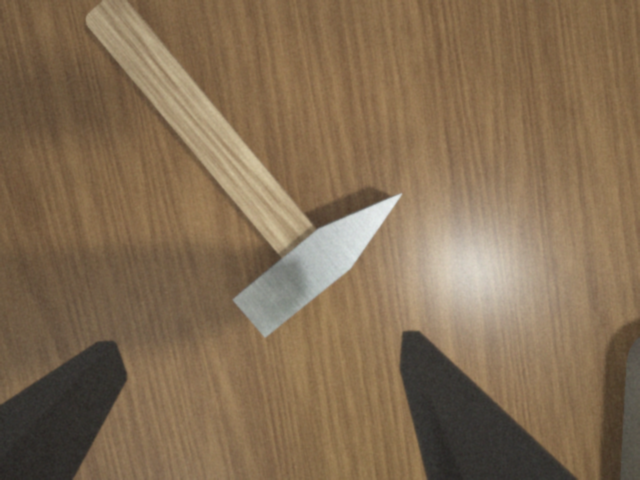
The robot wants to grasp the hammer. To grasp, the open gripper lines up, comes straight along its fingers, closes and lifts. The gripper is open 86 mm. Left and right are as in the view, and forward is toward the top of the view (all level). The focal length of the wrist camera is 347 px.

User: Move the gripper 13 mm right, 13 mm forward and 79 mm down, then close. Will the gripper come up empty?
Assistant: No
